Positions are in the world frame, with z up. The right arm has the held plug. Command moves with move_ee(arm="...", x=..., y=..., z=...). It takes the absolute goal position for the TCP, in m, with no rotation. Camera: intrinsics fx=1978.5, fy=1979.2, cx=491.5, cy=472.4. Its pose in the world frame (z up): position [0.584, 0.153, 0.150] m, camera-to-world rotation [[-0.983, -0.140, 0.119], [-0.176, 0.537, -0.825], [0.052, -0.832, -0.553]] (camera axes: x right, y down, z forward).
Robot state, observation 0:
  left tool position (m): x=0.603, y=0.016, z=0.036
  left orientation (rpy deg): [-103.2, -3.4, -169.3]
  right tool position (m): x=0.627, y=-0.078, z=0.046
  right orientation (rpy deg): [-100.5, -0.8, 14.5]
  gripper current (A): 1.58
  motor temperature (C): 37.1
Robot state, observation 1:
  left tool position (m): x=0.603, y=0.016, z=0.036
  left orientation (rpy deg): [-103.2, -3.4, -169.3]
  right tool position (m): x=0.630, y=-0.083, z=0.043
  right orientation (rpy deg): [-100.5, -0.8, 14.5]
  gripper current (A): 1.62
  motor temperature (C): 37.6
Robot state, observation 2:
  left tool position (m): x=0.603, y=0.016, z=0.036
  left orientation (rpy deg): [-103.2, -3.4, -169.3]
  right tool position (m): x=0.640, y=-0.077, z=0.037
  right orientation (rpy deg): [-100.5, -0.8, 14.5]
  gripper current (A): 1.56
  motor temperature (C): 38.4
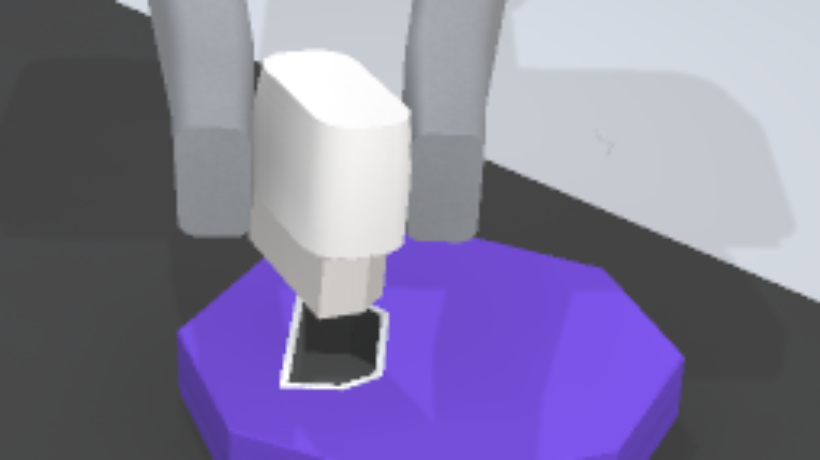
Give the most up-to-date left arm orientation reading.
[-103.2, -3.4, -169.3]
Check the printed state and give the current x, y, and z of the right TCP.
x=0.640, y=-0.077, z=0.037
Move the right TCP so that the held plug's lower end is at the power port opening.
move_ee(arm="right", x=0.637, y=-0.077, z=0.027)
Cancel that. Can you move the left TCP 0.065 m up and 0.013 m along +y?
move_ee(arm="left", x=0.603, y=0.029, z=0.101)
